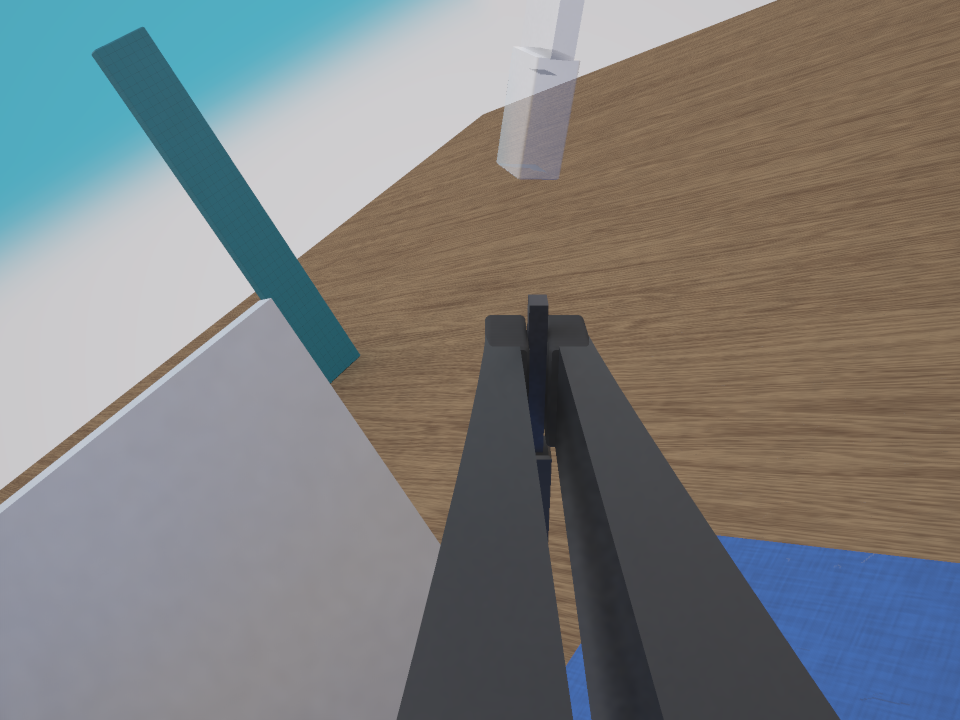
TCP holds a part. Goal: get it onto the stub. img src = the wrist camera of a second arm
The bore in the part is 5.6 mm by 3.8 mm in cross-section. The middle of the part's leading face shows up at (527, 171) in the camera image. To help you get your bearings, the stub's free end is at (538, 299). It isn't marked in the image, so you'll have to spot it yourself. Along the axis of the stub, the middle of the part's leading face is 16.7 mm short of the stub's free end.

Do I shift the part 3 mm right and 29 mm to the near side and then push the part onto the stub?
No. Tilt the part's rear end 8° left, pivoting on its leading end. Roll it 23° clockwise, as seen from its rear end. Then make that move, and push it straight on.

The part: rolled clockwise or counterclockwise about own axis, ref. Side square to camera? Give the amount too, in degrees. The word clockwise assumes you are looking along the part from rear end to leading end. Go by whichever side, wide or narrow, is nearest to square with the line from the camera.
28° counterclockwise
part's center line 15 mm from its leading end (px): (539, 98)
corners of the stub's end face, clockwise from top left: (528, 294), (546, 294), (548, 305), (529, 305)
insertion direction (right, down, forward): [0.00, 0.89, 0.45]
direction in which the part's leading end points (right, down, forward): [-0.13, 0.88, 0.46]
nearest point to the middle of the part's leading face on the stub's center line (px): (540, 213)
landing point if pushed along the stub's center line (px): (525, 248)
